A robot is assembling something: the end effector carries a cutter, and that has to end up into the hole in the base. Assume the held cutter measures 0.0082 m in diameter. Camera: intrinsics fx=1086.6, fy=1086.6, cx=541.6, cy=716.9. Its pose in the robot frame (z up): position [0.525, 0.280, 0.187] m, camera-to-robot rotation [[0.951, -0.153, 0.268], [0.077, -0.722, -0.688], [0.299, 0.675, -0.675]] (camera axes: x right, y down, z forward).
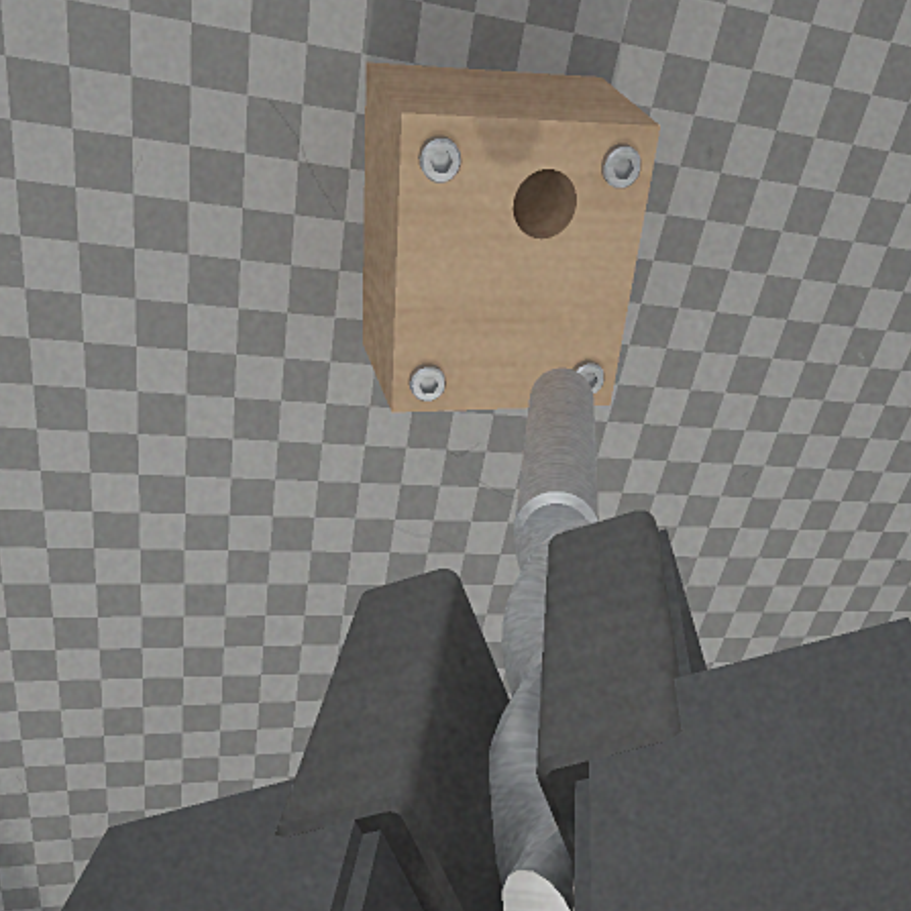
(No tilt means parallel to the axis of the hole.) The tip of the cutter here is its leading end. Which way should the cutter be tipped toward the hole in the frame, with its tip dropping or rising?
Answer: rising
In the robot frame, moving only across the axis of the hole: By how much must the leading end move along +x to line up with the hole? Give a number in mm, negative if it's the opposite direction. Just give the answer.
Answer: +9.5
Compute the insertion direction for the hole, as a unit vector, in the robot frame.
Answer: [0.00, 0.00, -1.00]
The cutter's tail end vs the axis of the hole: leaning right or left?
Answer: left
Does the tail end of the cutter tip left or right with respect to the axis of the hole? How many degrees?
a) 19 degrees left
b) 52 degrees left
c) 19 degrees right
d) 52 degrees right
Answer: a
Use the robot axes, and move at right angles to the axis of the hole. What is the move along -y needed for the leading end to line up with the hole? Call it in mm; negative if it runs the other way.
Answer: -10.0
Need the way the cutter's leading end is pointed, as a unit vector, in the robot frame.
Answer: [0.33, -0.17, -0.93]
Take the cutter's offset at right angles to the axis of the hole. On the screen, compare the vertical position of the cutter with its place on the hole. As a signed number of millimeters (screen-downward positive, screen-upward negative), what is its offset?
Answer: +9.2 mm
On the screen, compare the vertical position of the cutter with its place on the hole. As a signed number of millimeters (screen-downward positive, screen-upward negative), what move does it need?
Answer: -9.2 mm
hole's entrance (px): [545, 204]
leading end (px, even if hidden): [561, 398]
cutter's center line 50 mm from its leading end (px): [555, 568]
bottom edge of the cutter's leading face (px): [561, 423]
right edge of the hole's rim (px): [576, 201]
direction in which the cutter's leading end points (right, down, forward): [0.03, -0.55, 0.83]
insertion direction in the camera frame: [-0.30, -0.67, 0.67]
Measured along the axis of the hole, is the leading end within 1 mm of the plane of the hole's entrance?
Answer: no
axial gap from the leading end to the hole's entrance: 39.9 mm
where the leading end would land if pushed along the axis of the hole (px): [480, 274]
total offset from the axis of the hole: 13.8 mm
